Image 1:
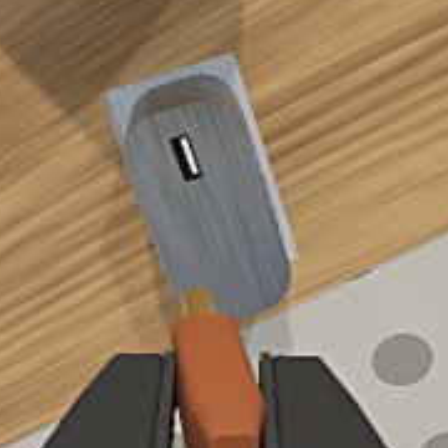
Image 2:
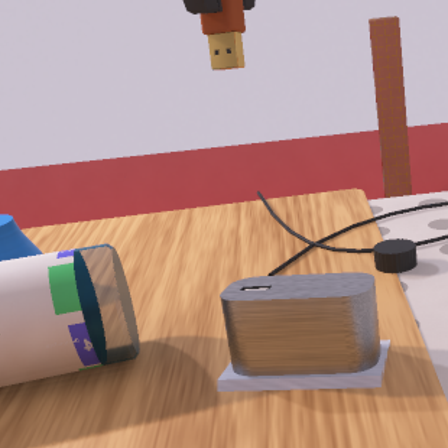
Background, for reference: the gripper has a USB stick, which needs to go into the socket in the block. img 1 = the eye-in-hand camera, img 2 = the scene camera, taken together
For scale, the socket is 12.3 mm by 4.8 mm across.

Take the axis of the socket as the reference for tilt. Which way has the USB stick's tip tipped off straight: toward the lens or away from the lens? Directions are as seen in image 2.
Toward the lens, by 6°.

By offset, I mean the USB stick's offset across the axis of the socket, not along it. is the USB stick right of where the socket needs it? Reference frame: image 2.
yes

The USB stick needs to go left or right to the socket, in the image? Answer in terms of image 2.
Left
